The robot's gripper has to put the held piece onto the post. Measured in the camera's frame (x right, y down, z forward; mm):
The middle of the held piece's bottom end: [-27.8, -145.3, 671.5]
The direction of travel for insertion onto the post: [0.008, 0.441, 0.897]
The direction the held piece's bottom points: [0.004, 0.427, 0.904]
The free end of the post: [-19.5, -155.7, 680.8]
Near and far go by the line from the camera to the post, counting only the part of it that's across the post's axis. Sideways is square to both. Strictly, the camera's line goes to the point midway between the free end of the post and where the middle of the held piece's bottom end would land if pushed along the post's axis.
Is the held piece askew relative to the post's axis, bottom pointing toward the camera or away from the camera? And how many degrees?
1° away

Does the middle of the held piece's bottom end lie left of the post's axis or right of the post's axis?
Left

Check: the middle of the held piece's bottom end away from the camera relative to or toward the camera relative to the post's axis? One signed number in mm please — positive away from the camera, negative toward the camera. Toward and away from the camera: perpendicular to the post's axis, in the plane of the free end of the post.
-12.9
